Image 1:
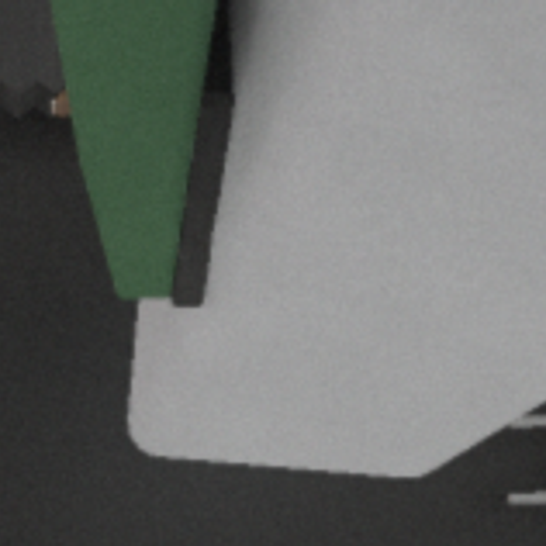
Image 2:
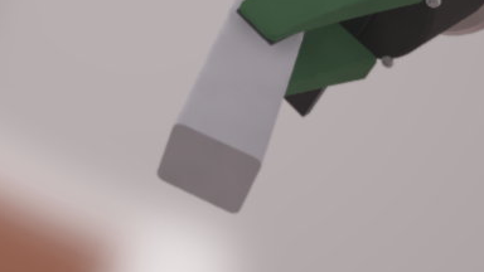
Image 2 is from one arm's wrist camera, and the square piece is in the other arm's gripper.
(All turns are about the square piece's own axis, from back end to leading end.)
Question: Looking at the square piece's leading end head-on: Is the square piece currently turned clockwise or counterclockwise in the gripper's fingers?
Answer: counterclockwise
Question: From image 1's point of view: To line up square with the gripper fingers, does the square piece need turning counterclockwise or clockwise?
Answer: counterclockwise
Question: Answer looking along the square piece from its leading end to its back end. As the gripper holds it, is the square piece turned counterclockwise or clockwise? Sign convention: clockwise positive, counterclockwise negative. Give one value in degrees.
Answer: -5
